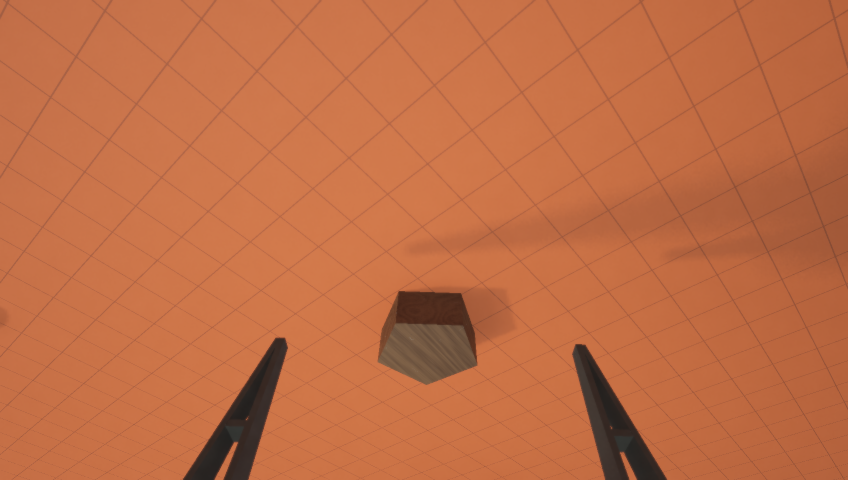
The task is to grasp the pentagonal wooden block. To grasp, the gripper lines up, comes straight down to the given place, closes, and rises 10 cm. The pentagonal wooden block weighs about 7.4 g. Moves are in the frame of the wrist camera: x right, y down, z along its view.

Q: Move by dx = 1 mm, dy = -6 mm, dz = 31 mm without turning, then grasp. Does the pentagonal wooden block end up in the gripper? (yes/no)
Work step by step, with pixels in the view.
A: Open fingertips: [318, 305] and [546, 310]
Their height above the table: 5 mm
Way in: clear.
The fingers overlap it by 9 mm from their tips.
Width at the pads: 24 mm
Once gripped, the pads press on it about 20° from head-on.
Weight: about 7.4 g
Center of mass: [428, 336], 14 mm horizontally from the middle of where it's gripped
The pads can hold that.
Answer: yes

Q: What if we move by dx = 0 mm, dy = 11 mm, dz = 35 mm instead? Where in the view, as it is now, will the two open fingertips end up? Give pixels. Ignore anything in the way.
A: [317, 349] and [539, 354]

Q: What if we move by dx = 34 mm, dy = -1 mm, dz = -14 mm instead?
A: [406, 352] and [732, 360]

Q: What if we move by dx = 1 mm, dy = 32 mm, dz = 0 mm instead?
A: [289, 457] and [576, 464]
